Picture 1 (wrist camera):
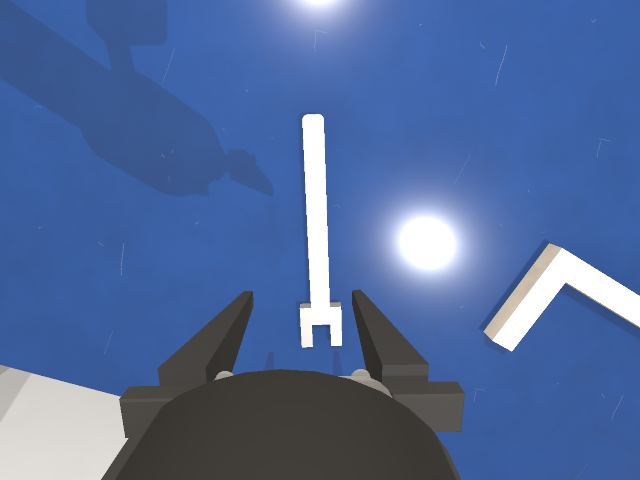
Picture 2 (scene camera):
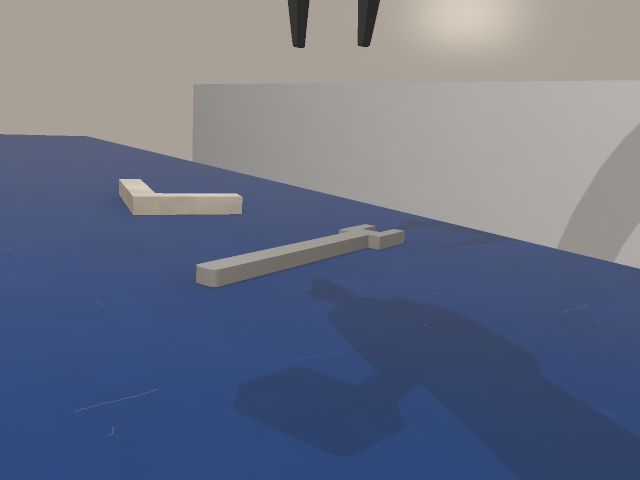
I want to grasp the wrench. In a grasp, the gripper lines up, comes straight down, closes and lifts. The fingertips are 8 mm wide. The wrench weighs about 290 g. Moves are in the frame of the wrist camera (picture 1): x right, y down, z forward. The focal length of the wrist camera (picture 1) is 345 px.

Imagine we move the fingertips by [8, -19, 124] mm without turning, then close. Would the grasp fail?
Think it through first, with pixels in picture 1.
Open fingertips: [291, 249] and [347, 249]
Their height above the table: 13 mm
Way in: clear.
Between the pads: nothing. They close 3 mm short of it.
Answer: Yes

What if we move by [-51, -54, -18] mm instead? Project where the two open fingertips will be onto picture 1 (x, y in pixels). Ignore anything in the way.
[125, 178] and [237, 177]

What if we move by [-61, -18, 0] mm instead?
[125, 260] and [225, 259]

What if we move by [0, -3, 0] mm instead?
[253, 292] and [351, 291]

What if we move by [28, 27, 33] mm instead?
[313, 336] and [396, 335]
